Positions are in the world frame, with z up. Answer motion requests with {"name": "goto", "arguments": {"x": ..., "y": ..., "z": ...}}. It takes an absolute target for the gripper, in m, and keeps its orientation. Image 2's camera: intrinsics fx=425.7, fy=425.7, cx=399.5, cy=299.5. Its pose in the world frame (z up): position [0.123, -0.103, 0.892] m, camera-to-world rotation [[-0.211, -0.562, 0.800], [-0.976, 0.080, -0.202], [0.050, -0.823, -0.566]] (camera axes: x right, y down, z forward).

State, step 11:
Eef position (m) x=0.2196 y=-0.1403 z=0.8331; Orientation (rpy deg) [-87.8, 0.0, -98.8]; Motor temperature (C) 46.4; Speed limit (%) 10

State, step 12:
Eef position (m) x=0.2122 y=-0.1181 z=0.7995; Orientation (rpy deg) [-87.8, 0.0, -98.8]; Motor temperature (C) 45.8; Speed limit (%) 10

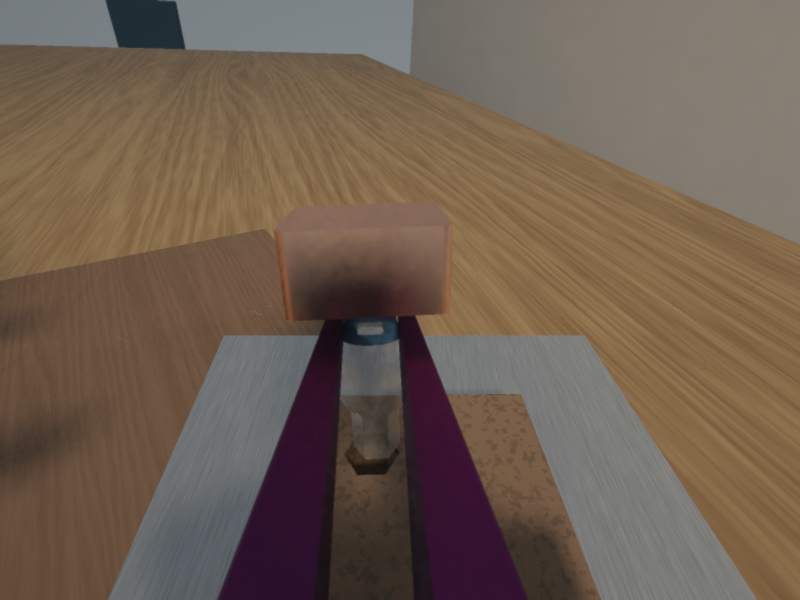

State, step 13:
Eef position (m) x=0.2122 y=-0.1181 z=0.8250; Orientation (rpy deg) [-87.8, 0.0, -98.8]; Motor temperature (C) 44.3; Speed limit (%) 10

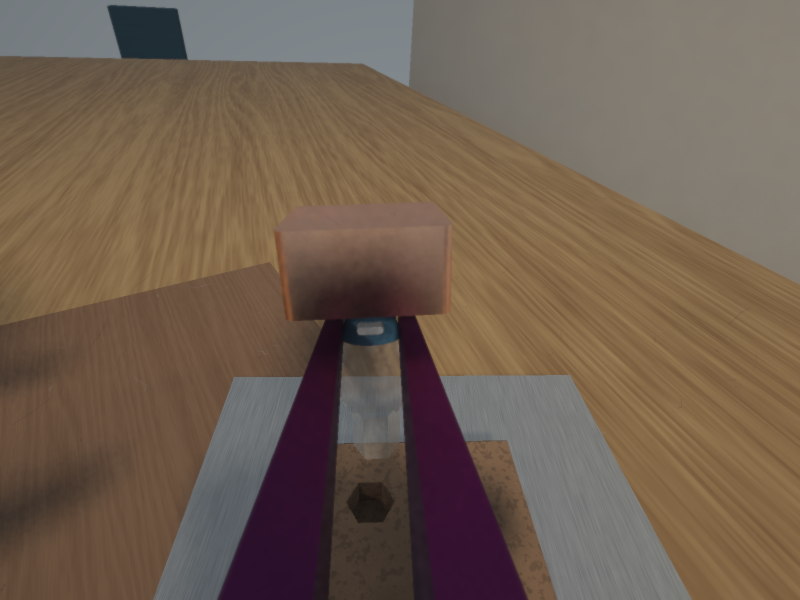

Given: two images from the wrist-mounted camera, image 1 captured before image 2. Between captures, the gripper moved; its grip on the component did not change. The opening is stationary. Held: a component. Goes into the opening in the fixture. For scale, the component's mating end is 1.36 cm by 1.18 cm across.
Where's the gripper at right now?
x=0.2122 y=-0.1181 z=0.8250
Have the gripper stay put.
{"name": "goto", "arguments": {"x": 0.2122, "y": -0.1181, "z": 0.8250}}
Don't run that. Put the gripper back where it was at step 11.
{"name": "goto", "arguments": {"x": 0.2196, "y": -0.1403, "z": 0.8331}}
